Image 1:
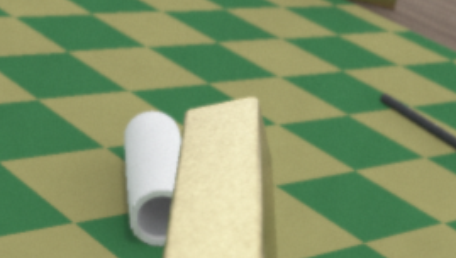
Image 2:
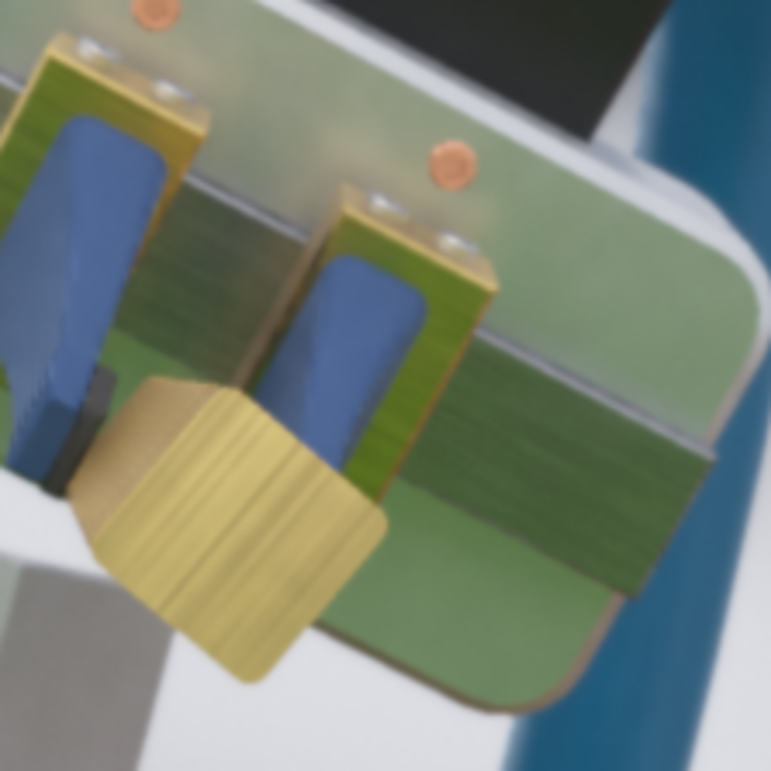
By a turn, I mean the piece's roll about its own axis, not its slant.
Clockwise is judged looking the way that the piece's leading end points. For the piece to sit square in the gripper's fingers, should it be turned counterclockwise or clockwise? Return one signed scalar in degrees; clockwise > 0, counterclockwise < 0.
12
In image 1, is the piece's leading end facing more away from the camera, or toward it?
Away
